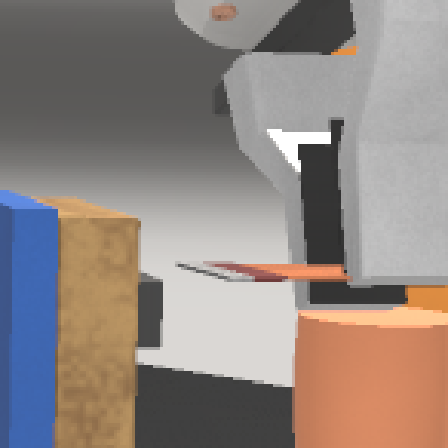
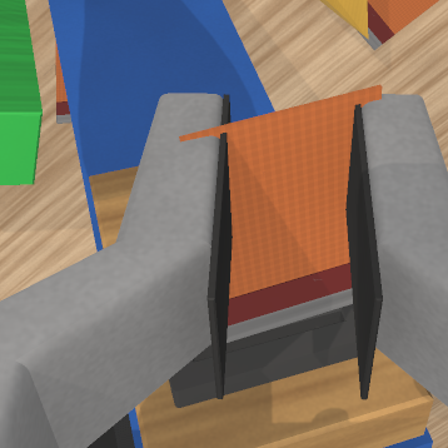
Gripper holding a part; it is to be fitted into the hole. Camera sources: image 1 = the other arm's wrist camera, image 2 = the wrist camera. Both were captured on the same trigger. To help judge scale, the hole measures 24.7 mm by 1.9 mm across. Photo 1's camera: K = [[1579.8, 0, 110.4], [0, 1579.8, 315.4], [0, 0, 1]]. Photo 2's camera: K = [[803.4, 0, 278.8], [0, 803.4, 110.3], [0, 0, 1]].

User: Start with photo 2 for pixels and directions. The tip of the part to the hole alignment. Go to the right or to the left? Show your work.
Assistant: Tip at [298, 318], hole at [269, 334]
Gap along the axis ≈ 10.4 mm
Pushed straight in, it lands at [295, 357]
Its miss has a component of 26.7 px to the right
Scale that way ≈ 6.43 px/mm
Offset = 26.7 / 6.43 = 4.2 mm
=> Left
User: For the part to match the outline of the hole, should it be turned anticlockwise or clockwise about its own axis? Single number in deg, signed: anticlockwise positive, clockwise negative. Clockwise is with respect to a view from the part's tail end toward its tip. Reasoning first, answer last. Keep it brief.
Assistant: Across its tip, its midline runs from [221, 342] to [371, 295]
Matched to the hole, that would run from [222, 342] to [371, 295]
So it's rolled about 0°
=> 0
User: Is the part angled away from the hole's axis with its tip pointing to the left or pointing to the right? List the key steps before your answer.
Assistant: Tip at [298, 318]
30 mm back along its center line: [287, 178]
If it were straight, that would be at [307, 174]
The difference has a component of 19.2 px to the left
At about 8.33 px/mm, that's 19.2 / 8.33 = 2.3 mm
Its tail end leans asin(2.3 / 30) = 4° that way, so its tip points to the right
=> Right
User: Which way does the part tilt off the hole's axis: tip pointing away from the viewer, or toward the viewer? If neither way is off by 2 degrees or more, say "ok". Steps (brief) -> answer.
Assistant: If it were straight, the part would be seen about 34° from end-on
It's seen about 33° from end-on
Its tail end leans 34 - 33 = 1° toward the viewer, so its tip points away from the viewer
=> ok
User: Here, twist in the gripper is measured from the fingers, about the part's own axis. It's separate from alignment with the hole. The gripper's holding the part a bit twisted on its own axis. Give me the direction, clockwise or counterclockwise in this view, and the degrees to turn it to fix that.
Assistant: Clockwise, 18°
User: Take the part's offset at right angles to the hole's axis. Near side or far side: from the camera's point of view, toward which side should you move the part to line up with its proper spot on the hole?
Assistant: Far side
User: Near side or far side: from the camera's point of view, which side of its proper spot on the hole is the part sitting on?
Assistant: Near side
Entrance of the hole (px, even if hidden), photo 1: [135, 300]
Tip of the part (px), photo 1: [202, 271]
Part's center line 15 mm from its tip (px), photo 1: [287, 271]
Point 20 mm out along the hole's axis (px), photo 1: [252, 300]
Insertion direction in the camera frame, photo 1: [-0.97, 0.01, -0.23]
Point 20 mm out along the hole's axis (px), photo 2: [271, 254]
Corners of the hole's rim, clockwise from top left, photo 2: [191, 349], [340, 309], [345, 319], [194, 360]
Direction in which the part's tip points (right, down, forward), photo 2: [0.06, 0.73, 0.68]
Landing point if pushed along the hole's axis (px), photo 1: [140, 271]
